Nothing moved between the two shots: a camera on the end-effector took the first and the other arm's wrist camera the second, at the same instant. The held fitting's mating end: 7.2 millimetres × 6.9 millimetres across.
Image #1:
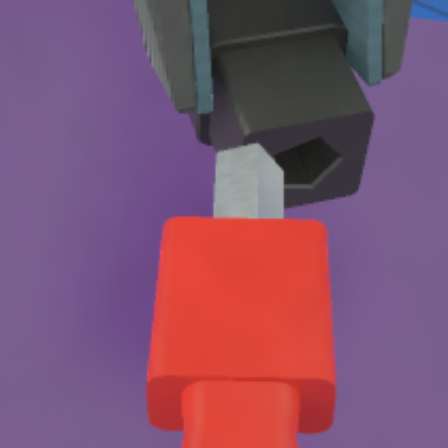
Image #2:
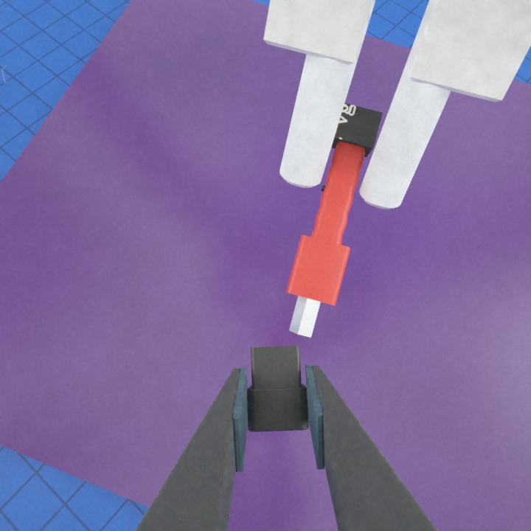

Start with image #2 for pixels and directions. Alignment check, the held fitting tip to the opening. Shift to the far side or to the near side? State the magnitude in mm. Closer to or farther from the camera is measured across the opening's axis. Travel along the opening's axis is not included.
Far side, 5.6 mm
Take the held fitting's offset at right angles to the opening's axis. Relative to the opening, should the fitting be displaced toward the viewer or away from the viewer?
Away from the viewer
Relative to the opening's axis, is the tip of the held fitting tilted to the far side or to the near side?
Far side
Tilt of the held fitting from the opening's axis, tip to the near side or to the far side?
Far side
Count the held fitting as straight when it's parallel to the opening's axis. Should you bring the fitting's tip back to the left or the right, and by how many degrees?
The right, 18°
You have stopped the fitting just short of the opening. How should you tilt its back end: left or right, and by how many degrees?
Left, 18°
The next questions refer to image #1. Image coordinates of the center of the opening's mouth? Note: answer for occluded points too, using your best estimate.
(304, 165)
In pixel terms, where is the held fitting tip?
(246, 168)
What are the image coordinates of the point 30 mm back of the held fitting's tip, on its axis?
(240, 412)
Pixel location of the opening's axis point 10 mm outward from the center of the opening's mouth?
(334, 236)
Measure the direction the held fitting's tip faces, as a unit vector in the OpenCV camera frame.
[0.01, -0.64, 0.77]
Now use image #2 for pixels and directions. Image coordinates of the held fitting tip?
(300, 334)
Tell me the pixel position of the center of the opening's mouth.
(275, 346)
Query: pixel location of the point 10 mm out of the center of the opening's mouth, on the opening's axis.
(273, 315)
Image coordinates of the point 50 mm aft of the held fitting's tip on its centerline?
(342, 178)
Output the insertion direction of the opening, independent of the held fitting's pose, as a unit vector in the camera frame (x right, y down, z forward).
[0.04, 0.98, -0.20]
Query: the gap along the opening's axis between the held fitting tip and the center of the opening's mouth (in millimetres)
3.4 mm
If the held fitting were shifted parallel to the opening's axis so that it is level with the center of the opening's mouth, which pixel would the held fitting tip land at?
(301, 345)
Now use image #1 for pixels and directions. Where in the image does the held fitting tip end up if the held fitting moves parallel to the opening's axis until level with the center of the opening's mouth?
(237, 143)
